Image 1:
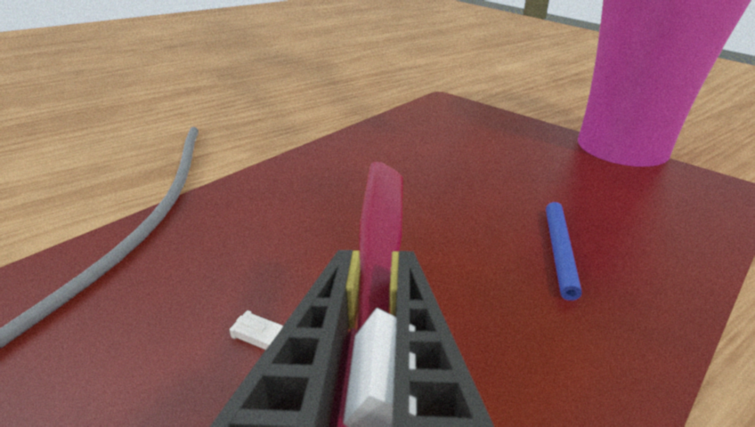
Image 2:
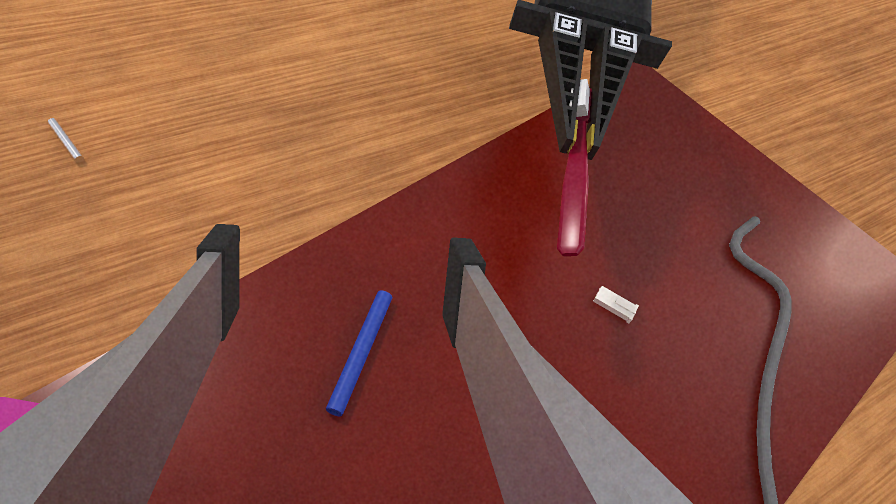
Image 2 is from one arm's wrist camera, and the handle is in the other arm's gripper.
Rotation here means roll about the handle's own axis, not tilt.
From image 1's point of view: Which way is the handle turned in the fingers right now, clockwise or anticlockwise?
Clockwise
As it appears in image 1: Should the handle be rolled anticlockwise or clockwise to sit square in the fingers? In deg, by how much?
Anticlockwise, 31.1°
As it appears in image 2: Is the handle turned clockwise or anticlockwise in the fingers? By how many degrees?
Anticlockwise, 31.1°
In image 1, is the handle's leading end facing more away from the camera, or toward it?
Away
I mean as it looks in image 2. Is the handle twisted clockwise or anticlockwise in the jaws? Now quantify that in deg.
Anticlockwise, 31.1°
